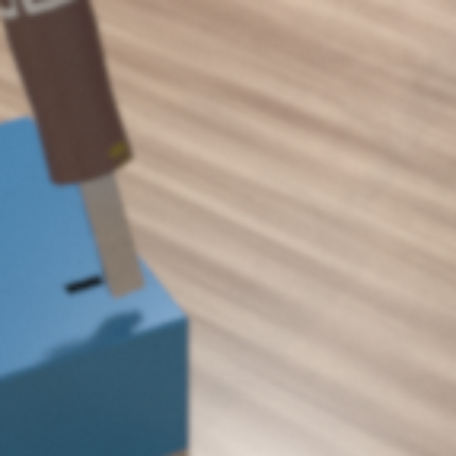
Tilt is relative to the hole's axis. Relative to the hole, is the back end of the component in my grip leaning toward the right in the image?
No
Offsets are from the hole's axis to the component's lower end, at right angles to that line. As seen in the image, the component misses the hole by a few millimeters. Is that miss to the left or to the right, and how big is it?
To the right, 5 mm
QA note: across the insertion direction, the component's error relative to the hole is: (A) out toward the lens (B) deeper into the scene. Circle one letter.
A
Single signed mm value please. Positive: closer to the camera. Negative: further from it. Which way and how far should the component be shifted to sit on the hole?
-4
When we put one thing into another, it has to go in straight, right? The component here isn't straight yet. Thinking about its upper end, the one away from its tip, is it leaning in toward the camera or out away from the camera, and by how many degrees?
Out away from the camera, 15 degrees.
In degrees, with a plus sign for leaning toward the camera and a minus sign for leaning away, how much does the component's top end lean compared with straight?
-15°
